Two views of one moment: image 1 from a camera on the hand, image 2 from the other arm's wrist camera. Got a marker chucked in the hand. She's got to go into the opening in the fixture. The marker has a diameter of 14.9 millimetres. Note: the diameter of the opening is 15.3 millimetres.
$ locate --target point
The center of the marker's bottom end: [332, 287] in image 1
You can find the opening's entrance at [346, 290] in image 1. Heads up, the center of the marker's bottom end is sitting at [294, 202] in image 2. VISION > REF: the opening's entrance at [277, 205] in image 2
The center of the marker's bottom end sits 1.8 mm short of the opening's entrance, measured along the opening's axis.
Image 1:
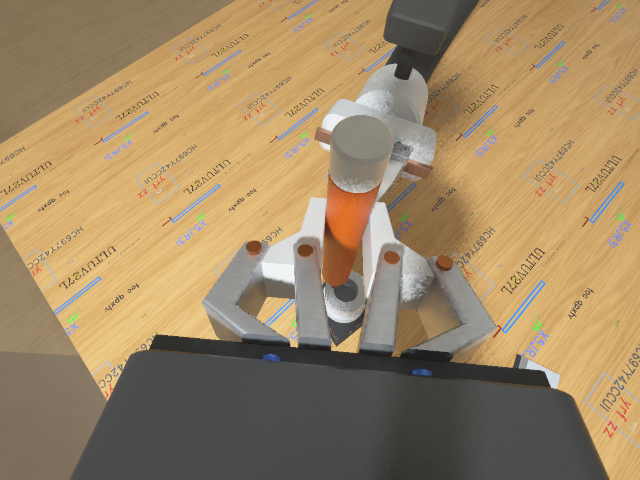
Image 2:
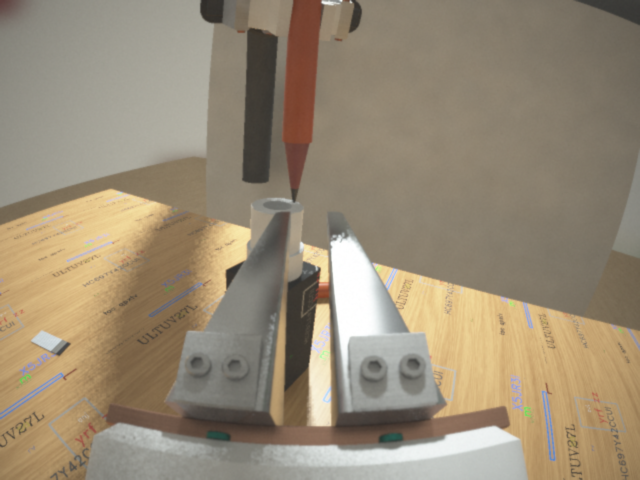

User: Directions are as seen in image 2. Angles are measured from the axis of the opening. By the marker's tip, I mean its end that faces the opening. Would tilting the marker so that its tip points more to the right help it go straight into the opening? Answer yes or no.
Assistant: no
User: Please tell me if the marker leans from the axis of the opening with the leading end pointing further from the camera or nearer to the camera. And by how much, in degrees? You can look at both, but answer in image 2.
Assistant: Further, 2°
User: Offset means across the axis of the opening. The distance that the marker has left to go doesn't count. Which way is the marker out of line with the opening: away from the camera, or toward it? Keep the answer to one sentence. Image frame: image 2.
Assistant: It is out of line away from the camera.
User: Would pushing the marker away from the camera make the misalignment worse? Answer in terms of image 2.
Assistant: Yes
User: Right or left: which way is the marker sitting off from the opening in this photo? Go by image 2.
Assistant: right
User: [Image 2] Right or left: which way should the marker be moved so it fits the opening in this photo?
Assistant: left
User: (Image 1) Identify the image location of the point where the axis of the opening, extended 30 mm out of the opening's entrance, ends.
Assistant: [348, 277]
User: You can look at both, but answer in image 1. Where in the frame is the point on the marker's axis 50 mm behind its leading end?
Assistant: [337, 261]
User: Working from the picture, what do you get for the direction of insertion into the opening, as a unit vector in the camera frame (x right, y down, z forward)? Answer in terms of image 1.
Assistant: [0.05, 0.39, 0.92]
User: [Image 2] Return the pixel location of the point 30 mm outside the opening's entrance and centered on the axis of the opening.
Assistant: [281, 147]
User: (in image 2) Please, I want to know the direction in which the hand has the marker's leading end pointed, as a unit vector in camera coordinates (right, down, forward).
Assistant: [-0.06, 0.91, 0.40]
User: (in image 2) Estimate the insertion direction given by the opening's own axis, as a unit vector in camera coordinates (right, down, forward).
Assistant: [-0.09, 0.92, 0.38]
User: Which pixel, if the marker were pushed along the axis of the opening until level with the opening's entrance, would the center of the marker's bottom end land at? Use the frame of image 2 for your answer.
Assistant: [293, 205]
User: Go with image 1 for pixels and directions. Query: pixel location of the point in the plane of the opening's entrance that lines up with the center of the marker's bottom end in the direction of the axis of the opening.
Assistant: [332, 287]
